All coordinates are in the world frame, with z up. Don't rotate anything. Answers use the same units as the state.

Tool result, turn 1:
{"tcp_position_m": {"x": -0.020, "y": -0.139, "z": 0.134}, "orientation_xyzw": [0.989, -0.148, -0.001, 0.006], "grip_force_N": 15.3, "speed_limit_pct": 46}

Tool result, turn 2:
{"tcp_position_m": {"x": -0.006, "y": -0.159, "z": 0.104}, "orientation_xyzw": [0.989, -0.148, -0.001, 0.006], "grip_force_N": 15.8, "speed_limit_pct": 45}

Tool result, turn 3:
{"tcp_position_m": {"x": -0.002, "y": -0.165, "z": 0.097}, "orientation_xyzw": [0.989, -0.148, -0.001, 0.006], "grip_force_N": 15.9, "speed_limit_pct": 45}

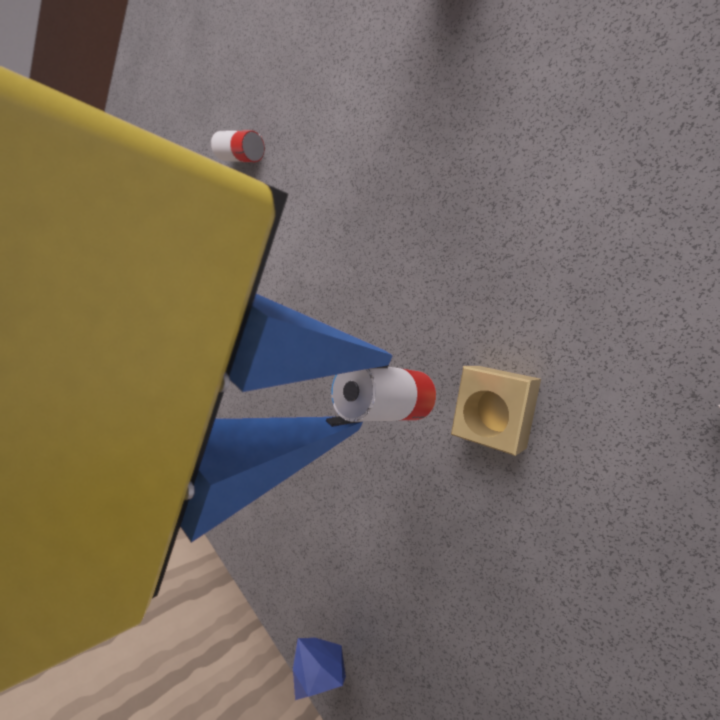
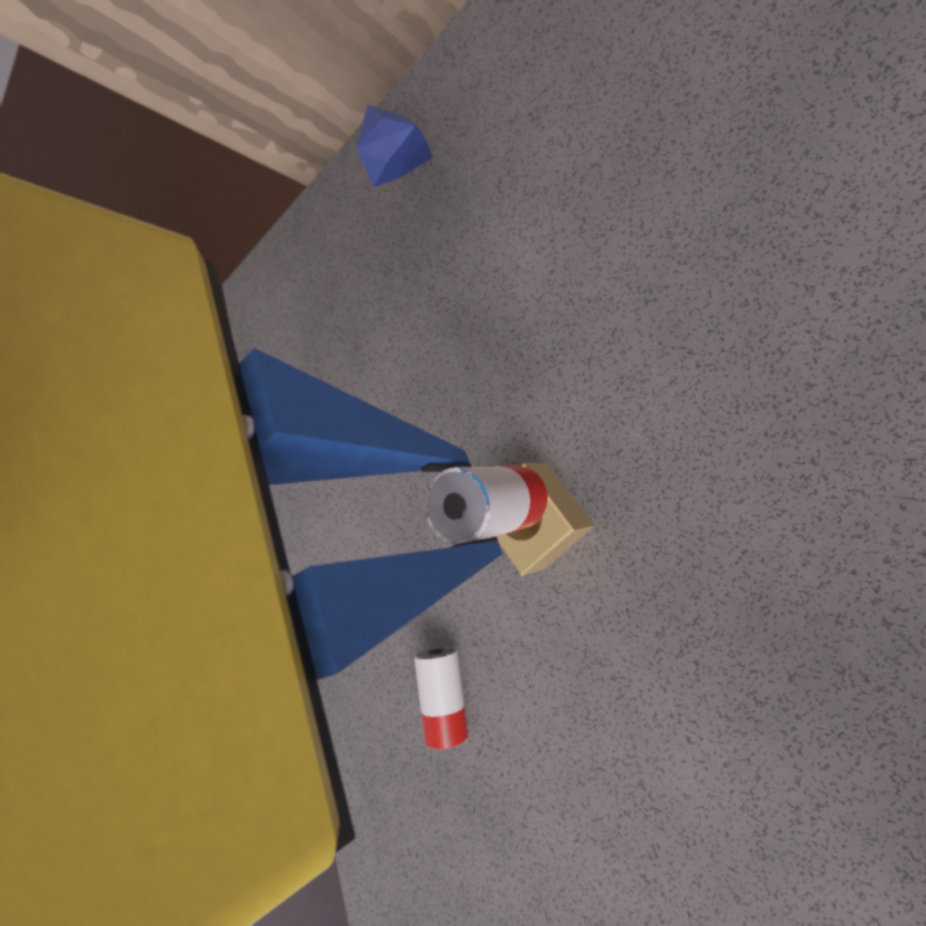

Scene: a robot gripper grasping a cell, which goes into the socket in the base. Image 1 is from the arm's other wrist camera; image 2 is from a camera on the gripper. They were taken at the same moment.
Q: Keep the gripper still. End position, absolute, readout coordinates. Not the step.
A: {"x": -0.002, "y": -0.165, "z": 0.097}
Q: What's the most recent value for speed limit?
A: 45%
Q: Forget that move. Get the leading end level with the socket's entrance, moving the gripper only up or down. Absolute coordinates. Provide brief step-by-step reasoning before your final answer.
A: Now at {"x": -0.002, "y": -0.165, "z": 0.097}
Move by {"x": 0.000, "y": 0.000, "z": -0.038}
x: -0.002 + 0.000 = -0.002
y: -0.165 + 0.000 = -0.165
z: 0.097 - 0.038 = 0.059
=> {"x": -0.002, "y": -0.165, "z": 0.059}
